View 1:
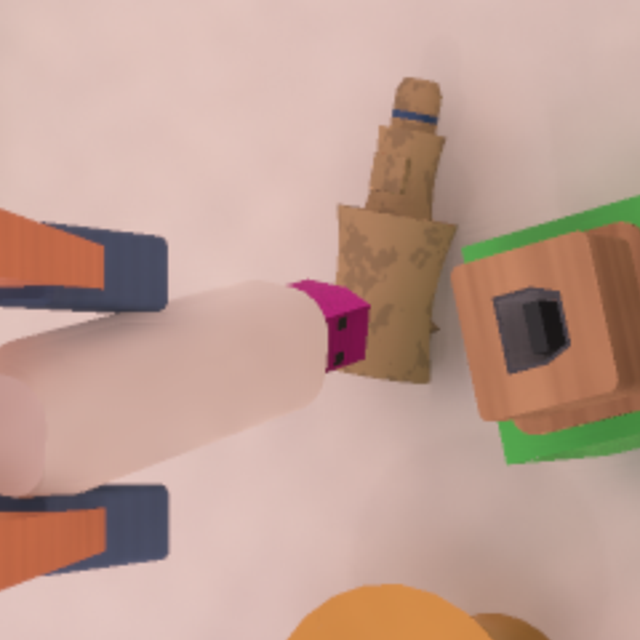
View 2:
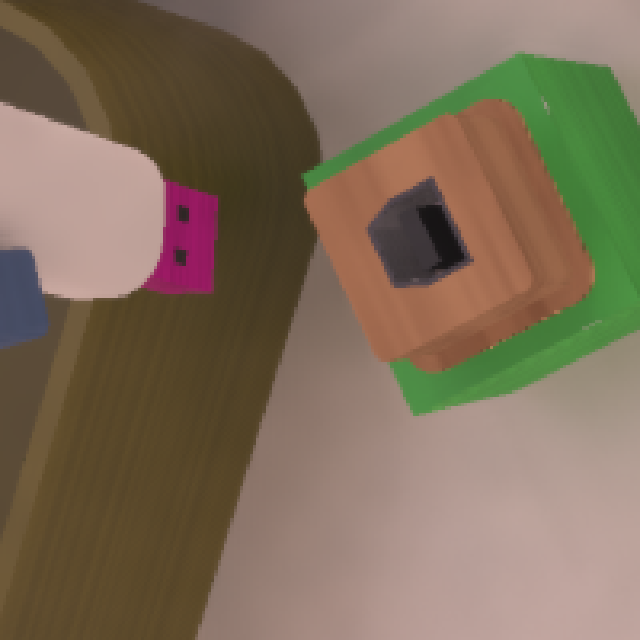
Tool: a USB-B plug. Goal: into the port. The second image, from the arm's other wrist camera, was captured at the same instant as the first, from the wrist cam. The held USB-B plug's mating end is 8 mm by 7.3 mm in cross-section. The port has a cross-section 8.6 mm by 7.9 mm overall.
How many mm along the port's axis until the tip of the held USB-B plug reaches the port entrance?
49.0 mm
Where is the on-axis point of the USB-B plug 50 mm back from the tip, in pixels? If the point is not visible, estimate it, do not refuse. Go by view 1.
(18, 425)
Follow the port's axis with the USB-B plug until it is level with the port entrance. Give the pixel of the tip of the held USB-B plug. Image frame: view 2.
(399, 235)
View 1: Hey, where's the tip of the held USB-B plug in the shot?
(337, 324)
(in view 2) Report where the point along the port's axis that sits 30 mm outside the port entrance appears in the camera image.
(293, 245)
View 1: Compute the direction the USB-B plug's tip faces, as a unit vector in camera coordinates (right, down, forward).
[0.44, -0.18, 0.88]
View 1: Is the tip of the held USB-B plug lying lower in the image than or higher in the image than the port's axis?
lower
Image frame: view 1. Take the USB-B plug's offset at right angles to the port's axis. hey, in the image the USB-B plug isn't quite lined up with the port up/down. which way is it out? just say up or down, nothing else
down
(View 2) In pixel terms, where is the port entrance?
(416, 238)
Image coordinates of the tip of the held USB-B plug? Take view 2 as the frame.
(178, 246)
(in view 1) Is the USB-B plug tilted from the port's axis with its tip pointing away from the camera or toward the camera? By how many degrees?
away, 1 degree
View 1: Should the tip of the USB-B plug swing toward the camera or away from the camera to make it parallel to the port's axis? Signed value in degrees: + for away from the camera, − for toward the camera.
-1
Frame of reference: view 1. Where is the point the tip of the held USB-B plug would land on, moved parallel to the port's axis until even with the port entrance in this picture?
(545, 333)
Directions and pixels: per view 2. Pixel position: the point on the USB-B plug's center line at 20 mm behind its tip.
(45, 207)
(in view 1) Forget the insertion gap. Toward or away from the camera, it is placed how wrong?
Too much toward the camera
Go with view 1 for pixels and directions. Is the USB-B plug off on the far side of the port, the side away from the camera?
No
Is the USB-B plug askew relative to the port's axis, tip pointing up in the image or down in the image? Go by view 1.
up
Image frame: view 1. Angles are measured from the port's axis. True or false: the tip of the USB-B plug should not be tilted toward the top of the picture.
True
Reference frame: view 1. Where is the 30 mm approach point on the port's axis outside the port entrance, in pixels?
(413, 321)
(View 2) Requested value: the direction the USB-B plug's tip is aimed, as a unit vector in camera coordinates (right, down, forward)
[0.44, 0.19, 0.88]
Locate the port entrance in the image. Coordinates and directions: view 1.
(532, 327)
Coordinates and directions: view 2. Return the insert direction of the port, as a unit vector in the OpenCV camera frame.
[0.39, 0.02, 0.92]
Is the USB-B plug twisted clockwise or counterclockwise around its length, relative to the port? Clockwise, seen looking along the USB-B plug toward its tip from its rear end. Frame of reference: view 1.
clockwise
